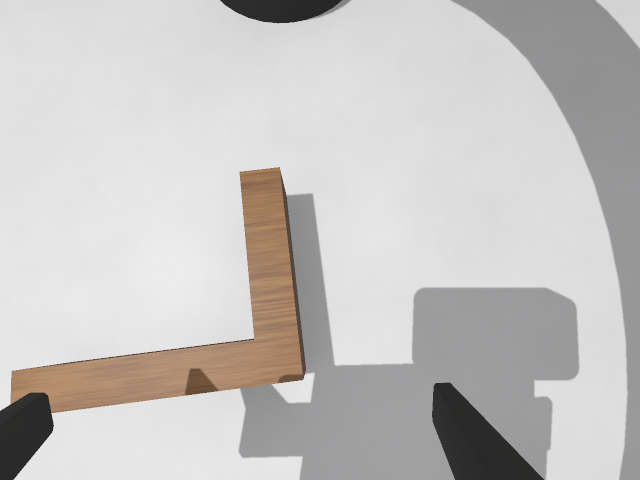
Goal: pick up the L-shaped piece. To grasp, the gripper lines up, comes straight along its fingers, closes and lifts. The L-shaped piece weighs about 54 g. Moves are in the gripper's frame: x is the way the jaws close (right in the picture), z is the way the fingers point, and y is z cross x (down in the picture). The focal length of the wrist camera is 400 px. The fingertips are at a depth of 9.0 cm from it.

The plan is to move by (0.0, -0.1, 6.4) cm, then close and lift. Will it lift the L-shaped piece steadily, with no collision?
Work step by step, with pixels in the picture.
Open fingertips: (159, 302) and (385, 297)
Their height above the table: 2.8 cm
Way in: clear.
The fingers overlap it by 1.0 cm from their tips.
Width at the pads: 1.6 cm
Once gripped, the pads press on it head-on.
Weight: about 54 g
Center of mass: (214, 324)
The pads can hold that.
Answer: Yes.
